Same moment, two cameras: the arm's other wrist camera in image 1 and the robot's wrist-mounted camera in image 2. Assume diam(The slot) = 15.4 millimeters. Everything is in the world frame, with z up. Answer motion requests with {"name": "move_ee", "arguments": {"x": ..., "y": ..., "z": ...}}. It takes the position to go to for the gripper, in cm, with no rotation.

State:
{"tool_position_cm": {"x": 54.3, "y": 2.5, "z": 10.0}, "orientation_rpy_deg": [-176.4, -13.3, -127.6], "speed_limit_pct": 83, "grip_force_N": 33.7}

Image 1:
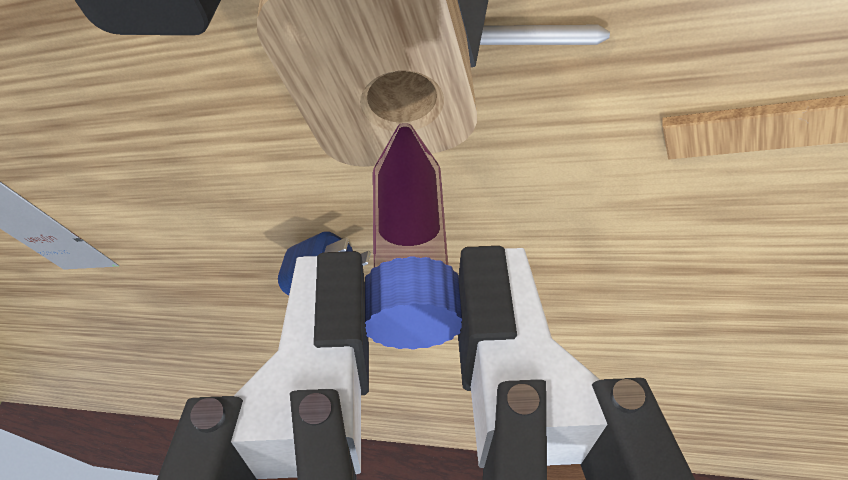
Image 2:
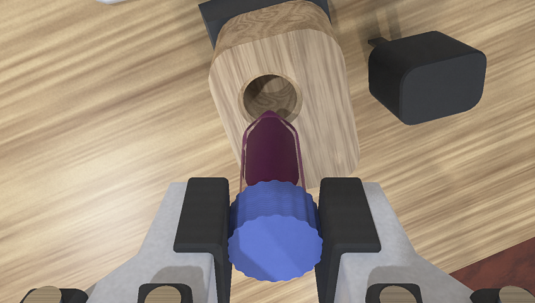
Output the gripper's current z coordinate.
10.0
